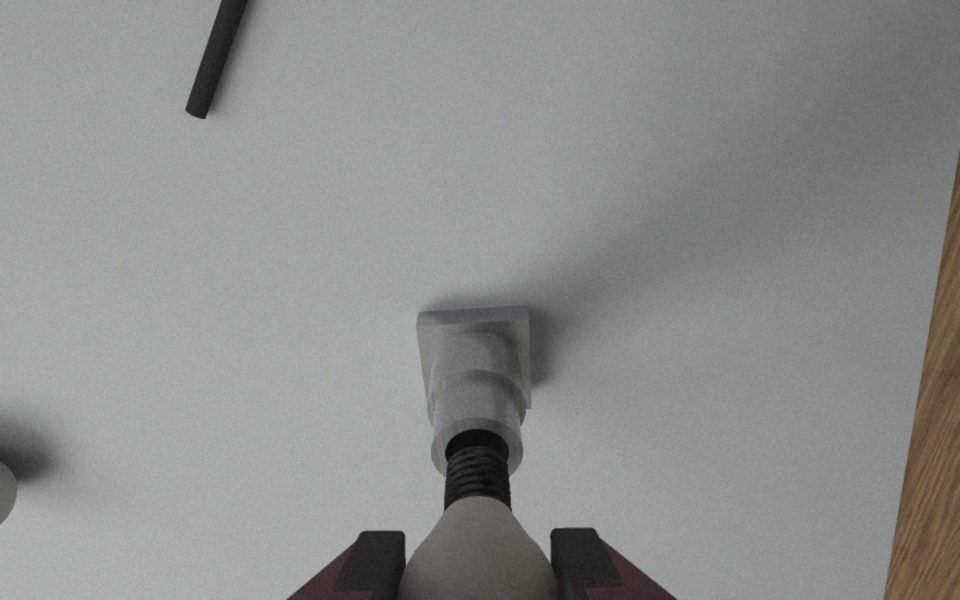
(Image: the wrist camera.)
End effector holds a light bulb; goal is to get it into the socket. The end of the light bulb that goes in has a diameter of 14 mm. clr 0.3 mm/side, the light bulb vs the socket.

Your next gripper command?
It's lined up and straight, so push it straight in.
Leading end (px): (477, 468)
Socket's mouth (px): (477, 453)
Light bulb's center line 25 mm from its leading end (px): (478, 572)
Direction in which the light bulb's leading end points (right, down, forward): [-0.01, -0.47, 0.88]
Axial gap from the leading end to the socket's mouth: 4.2 mm
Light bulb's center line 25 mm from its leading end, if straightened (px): (478, 572)
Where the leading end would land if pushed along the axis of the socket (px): (477, 454)
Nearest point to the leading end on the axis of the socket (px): (477, 467)
